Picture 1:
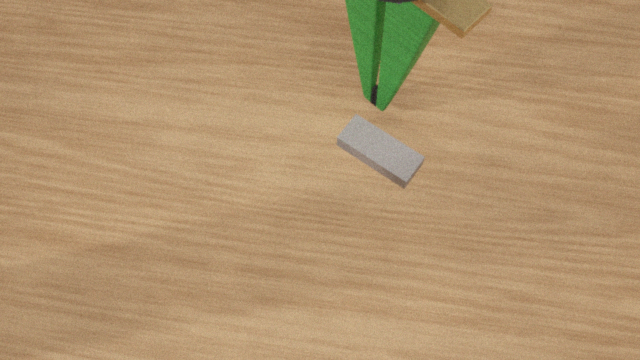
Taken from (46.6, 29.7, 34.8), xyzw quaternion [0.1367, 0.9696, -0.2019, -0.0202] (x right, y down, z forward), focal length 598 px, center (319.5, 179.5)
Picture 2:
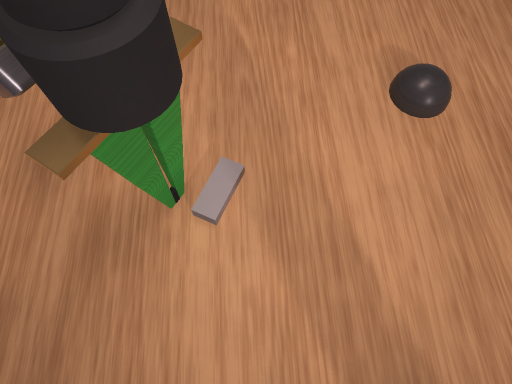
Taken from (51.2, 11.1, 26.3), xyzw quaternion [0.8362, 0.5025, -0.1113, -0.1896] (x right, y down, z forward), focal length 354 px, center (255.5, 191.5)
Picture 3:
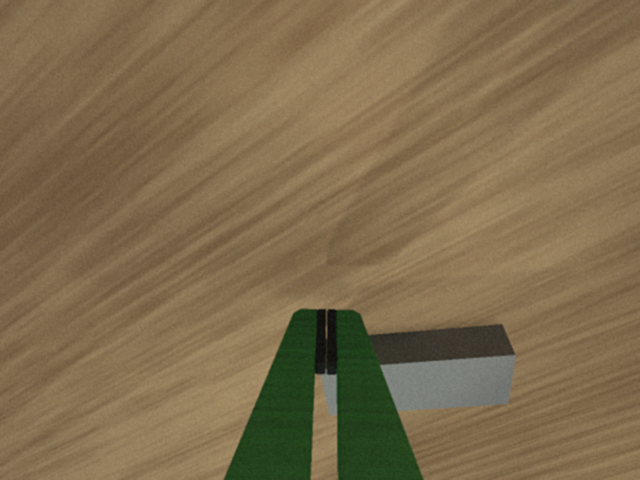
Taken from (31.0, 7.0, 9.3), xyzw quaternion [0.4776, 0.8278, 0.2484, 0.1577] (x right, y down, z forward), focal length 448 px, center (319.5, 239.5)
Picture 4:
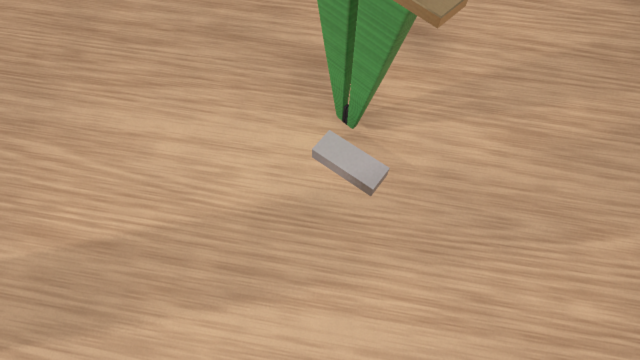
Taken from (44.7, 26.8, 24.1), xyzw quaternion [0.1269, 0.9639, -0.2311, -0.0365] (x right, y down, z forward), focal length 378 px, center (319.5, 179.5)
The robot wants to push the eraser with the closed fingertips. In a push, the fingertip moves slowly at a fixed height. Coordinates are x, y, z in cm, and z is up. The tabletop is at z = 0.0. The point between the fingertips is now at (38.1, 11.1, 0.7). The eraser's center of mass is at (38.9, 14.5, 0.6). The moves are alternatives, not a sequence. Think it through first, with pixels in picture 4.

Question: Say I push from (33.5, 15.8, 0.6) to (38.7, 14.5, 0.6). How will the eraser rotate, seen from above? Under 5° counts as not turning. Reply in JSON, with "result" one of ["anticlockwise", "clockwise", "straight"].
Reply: Center of mass: (349, 162)
Path: (427, 160) to (352, 162)
The line of the push goes through the center of mass.
The fingertip meets that side 51° from head-on, so it slides along it, and the force ends up left of the center of mass.
That turns it clockwise.
Answer: {"result": "clockwise"}

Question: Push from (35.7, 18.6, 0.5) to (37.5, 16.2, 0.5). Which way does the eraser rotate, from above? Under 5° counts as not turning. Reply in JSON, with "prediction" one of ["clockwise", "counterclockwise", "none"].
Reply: Center of mass: (349, 162)
Path: (411, 203) to (375, 179)
The line of the push goes through the center of mass.
That leaves almost no lever to turn it.
Answer: {"prediction": "none"}

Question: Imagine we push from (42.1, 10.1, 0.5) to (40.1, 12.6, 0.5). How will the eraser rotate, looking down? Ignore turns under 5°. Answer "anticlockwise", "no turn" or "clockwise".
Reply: Center of mass: (349, 162)
Path: (292, 123) to (326, 144)
Looking along the push, its line passes 0.3 cm left of the center of mass.
That leaves almost no lever to turn it.
Answer: no turn
